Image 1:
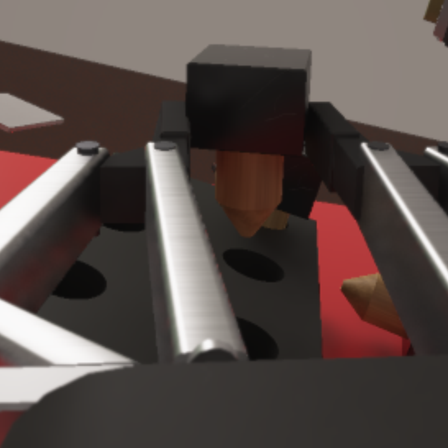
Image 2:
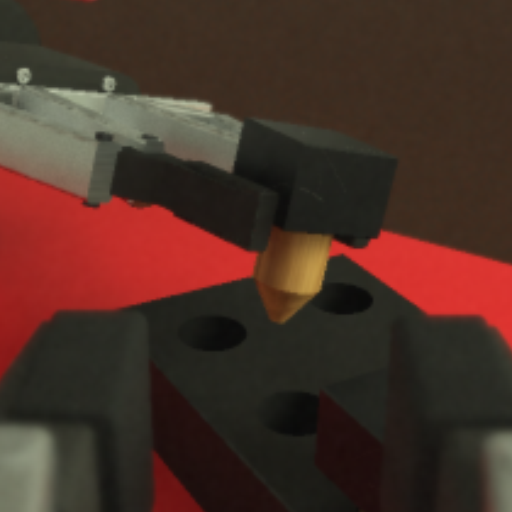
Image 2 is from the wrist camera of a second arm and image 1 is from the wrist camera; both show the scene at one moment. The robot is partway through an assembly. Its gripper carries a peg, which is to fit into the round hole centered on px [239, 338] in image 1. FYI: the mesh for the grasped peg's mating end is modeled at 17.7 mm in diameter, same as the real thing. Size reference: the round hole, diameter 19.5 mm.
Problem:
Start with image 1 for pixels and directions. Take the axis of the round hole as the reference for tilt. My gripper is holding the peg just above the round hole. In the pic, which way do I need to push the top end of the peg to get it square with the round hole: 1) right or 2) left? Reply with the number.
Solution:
1
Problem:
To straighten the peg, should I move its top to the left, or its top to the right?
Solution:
Top to the right
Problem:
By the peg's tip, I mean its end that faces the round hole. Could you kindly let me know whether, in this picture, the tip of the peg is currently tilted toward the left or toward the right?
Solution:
The tip is tilted toward the right.
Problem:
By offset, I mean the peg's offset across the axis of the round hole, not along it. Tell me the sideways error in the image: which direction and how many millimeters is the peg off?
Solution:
Left, 7 mm
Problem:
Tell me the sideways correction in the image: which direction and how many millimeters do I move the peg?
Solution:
Right, 7 mm
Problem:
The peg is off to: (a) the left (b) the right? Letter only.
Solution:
a
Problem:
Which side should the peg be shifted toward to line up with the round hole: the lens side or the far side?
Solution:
the lens side
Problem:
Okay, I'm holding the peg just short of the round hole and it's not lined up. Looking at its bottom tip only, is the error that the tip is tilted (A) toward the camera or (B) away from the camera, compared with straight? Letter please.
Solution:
B
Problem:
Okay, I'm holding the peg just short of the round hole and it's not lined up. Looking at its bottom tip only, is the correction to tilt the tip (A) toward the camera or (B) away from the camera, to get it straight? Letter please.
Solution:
A
